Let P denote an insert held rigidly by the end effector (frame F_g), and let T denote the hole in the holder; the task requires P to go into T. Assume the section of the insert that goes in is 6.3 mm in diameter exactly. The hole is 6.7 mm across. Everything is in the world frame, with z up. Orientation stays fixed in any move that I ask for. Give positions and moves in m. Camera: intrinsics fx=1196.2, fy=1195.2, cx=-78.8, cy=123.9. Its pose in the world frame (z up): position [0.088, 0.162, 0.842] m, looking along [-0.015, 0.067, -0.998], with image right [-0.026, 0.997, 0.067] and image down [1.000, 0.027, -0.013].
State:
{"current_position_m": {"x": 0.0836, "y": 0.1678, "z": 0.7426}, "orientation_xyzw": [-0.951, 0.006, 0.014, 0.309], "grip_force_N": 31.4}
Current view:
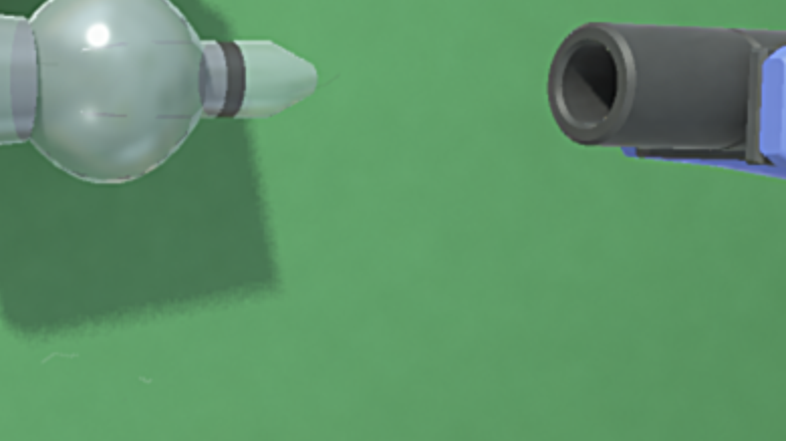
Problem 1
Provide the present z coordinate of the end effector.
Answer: 0.7426

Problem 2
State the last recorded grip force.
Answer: 31.4 N
